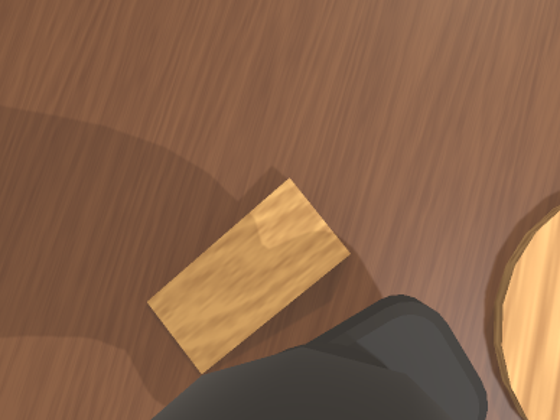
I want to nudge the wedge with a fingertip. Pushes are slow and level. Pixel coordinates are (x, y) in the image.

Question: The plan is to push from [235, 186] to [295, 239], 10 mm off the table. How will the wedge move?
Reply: It slides, and turns clockwise by about 25° (seen from above).
